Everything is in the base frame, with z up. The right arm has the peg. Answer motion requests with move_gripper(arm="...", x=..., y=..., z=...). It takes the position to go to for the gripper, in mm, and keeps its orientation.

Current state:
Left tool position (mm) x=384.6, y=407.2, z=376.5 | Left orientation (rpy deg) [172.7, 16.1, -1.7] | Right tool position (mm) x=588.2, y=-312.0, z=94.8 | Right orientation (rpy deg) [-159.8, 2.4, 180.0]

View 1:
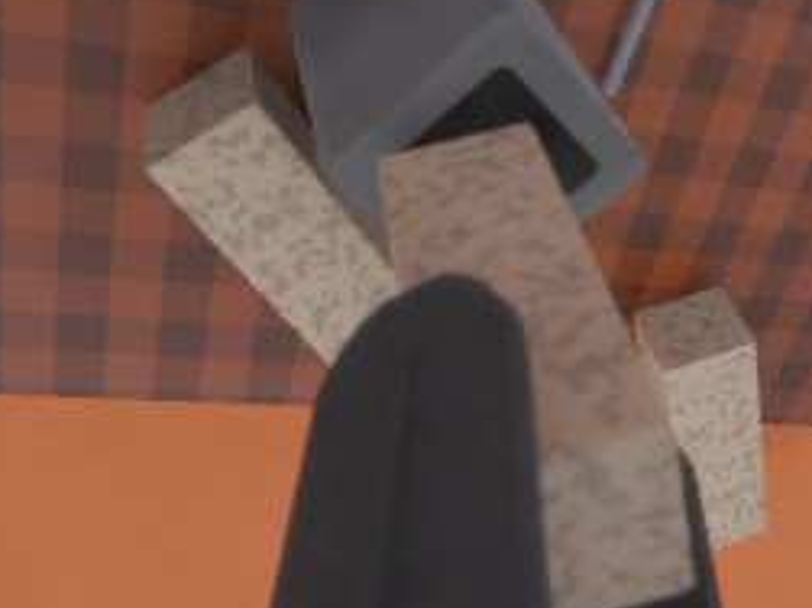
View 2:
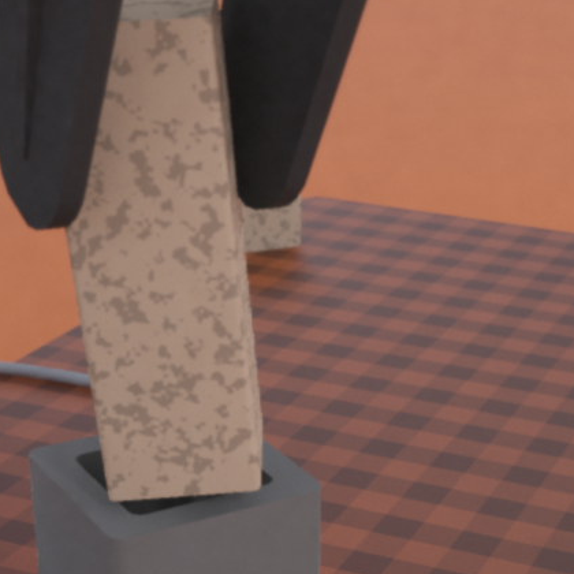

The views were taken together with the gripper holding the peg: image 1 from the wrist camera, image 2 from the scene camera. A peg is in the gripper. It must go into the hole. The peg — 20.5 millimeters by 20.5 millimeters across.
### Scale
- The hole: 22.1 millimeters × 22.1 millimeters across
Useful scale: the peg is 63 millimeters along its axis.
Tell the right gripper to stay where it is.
move_gripper(arm="right", x=588.2, y=-312.0, z=94.8)

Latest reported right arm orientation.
[-159.8, 2.4, 180.0]
